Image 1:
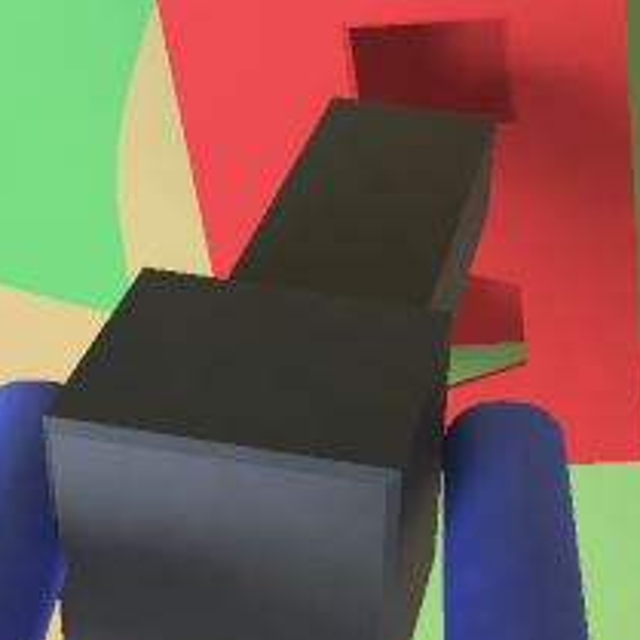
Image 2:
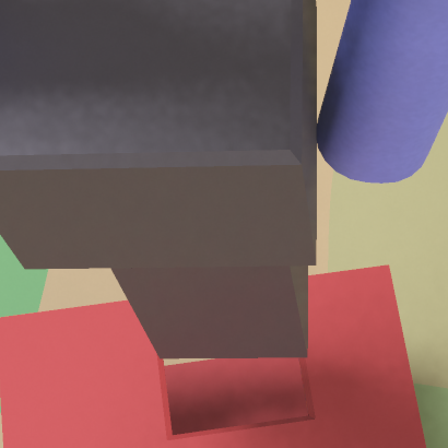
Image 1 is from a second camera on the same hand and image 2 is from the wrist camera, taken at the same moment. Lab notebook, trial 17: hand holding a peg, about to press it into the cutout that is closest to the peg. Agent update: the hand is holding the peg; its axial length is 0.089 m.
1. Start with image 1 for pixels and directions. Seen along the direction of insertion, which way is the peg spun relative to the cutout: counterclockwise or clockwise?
It's spun clockwise.
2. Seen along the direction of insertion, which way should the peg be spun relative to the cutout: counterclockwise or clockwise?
It should be spun counterclockwise.
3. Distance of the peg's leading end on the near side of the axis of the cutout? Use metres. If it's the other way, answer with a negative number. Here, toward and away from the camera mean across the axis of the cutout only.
0.0013
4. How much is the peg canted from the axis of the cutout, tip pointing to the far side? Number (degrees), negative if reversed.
-2
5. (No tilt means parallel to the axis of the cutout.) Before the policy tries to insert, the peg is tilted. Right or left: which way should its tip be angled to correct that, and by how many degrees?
Left, 6 degrees
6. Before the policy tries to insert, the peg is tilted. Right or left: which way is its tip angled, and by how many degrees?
Right, 6 degrees
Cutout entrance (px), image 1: (429, 73)
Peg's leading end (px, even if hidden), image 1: (413, 152)
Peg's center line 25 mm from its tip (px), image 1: (374, 241)
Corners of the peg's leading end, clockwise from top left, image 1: (343, 101), (488, 121), (481, 201), (341, 181)
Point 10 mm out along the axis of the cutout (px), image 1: (423, 100)
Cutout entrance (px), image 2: (234, 379)
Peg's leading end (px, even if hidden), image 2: (235, 313)
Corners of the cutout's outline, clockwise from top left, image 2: (161, 344), (294, 326), (308, 414), (172, 433)
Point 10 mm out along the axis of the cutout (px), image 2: (234, 361)
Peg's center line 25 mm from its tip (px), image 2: (216, 255)
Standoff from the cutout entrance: 0.0303 m
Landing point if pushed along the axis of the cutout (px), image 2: (236, 372)
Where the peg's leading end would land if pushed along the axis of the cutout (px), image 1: (432, 66)
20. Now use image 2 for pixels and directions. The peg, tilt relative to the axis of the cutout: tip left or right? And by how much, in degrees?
6° right
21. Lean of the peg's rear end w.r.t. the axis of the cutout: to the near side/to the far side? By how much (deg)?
1° to the near side
